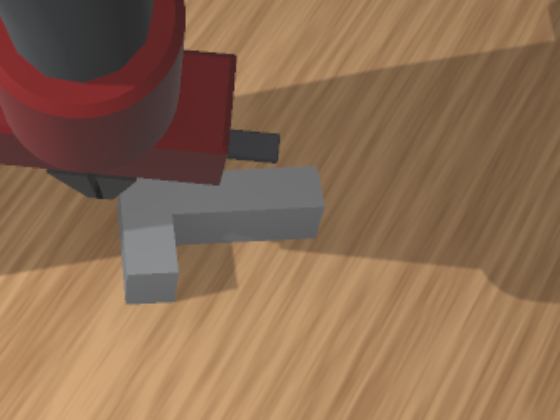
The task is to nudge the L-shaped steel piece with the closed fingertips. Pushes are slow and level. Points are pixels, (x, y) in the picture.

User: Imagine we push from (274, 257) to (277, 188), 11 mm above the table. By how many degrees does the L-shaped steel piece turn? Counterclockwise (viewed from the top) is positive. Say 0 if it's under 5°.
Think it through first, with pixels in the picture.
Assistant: In the picture, it goes mostly up.
The center of mass is at (201, 219).
The push's line passes right of the center of mass.
Pushing up, right of the center of mass, turns it counterclockwise.
Answer: 28
